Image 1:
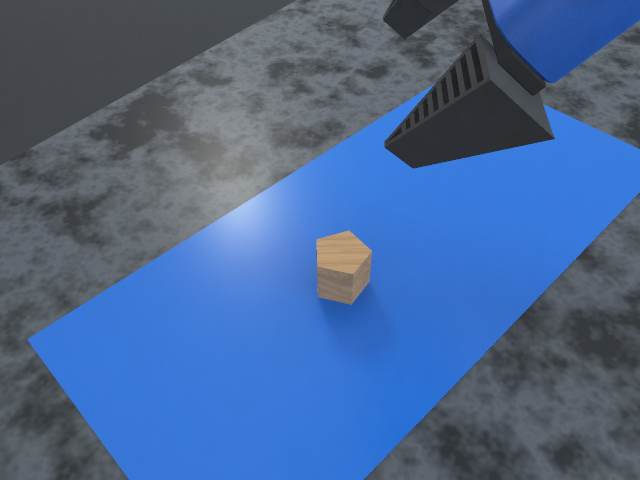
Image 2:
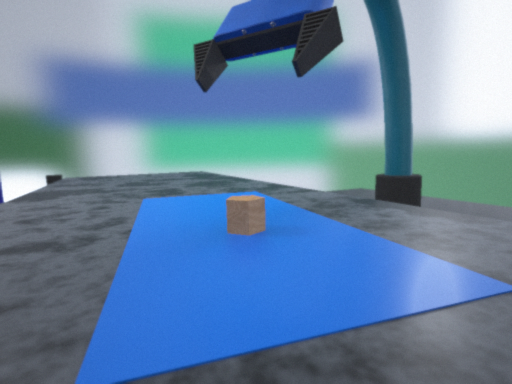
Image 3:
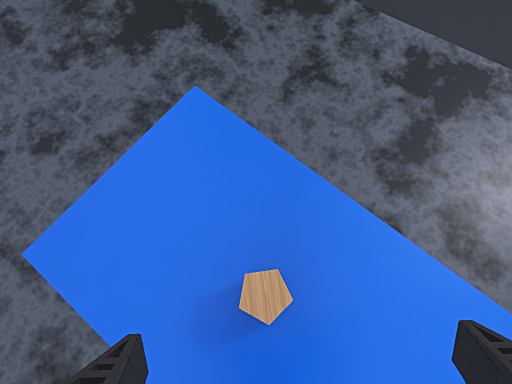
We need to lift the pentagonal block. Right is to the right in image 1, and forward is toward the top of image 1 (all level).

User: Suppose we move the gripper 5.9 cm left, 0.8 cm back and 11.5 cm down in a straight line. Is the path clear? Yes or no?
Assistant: Yes
